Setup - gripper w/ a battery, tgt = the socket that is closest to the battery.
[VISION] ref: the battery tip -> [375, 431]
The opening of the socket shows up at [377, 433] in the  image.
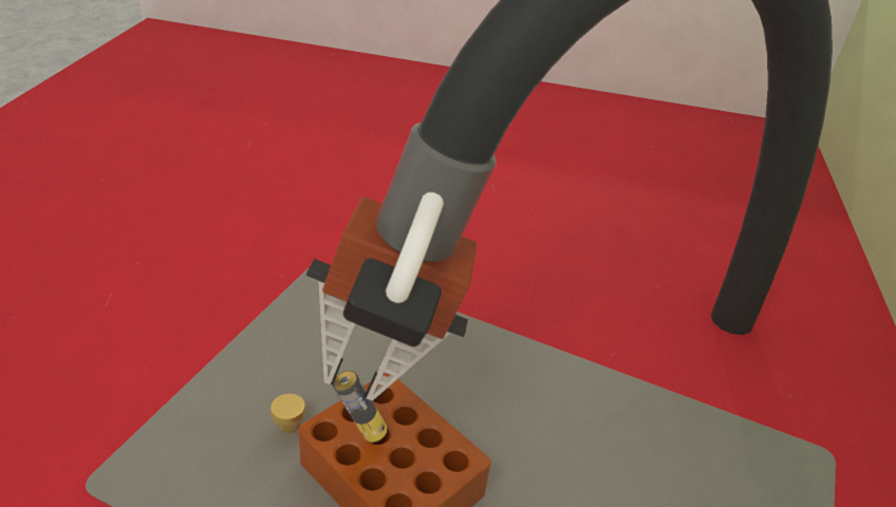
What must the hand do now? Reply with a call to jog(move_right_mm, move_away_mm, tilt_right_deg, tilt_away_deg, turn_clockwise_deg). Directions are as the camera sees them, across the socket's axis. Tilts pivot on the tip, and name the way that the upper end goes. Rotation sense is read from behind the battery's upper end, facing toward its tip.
jog(1.9, 7.7, 21, 3, 0)
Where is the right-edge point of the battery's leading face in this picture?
[387, 429]
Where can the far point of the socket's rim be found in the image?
[377, 423]
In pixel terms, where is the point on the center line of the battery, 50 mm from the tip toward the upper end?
[354, 396]
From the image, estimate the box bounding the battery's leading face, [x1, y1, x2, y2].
[363, 421, 386, 442]
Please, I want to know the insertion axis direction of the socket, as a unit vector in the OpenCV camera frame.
[-0.08, 0.79, 0.60]
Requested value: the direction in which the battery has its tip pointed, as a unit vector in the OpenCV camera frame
[0.28, 0.73, 0.63]
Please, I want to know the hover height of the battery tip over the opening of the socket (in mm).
11 mm
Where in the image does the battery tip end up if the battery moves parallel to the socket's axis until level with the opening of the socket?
[375, 440]
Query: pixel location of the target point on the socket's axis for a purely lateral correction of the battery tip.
[377, 424]
